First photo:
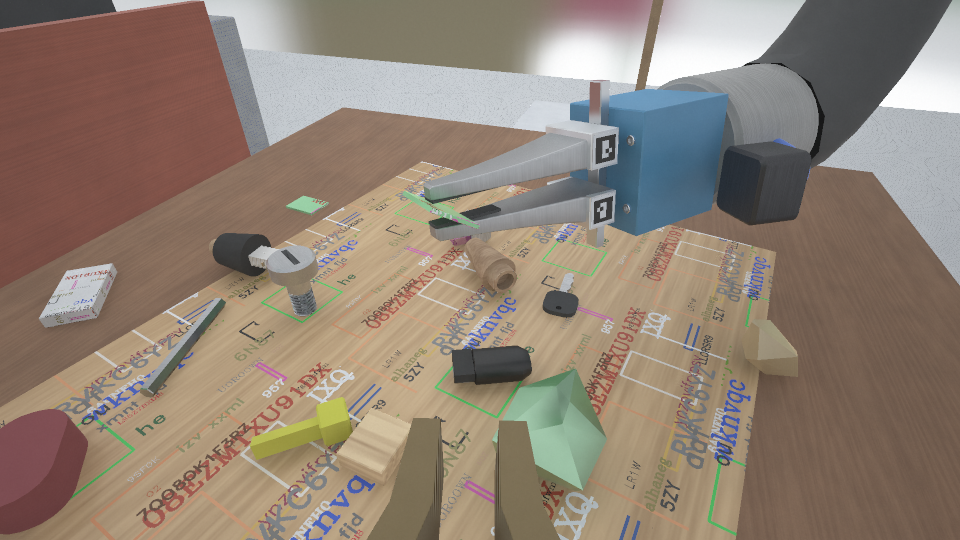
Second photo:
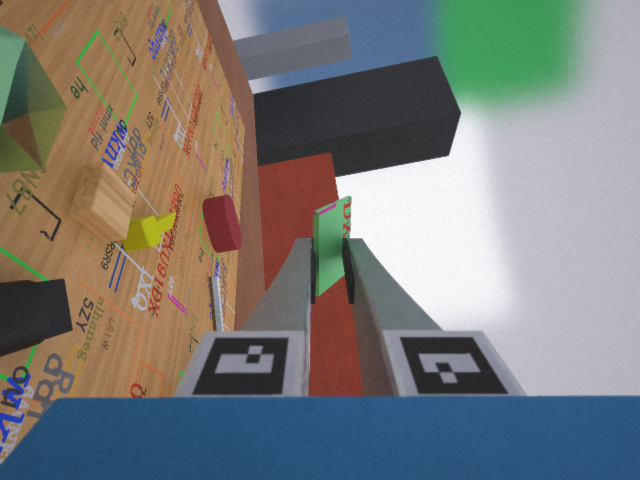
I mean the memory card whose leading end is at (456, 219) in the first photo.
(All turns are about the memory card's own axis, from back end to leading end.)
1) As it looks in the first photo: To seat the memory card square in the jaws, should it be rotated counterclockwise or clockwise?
counterclockwise
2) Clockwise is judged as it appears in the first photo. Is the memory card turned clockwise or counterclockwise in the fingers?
clockwise
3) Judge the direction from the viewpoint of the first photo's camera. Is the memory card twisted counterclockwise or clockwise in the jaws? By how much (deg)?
clockwise, 32°
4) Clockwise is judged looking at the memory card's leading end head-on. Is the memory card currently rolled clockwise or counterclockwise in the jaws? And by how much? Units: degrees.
clockwise, 32°
